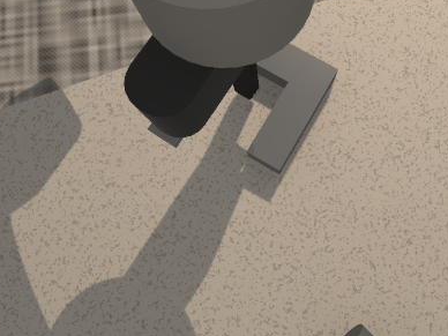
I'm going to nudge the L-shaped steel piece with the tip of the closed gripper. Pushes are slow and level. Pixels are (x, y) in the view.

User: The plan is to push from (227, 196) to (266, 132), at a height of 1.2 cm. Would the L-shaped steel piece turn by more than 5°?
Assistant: No.
